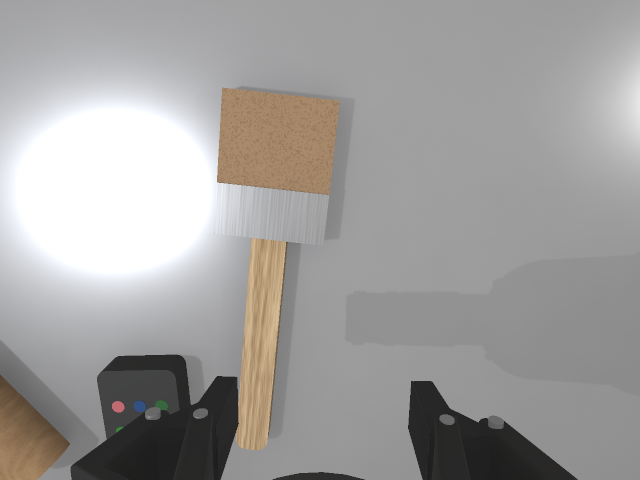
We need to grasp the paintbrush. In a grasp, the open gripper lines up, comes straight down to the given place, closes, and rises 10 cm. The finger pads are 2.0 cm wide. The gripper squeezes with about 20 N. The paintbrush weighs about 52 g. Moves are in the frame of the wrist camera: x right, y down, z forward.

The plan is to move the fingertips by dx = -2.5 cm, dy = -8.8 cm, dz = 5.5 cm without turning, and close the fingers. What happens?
It's held firmly, and lifts cleanly.

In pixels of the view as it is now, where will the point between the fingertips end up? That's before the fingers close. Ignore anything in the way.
[274, 188]

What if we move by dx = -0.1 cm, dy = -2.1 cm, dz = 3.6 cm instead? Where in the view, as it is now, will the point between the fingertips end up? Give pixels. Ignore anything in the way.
[320, 328]

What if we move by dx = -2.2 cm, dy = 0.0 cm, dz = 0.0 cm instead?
[265, 402]

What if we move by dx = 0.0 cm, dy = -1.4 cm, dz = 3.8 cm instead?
[322, 341]

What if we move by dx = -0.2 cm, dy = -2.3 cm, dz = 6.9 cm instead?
[318, 311]

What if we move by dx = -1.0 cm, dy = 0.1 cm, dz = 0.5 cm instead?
[298, 401]
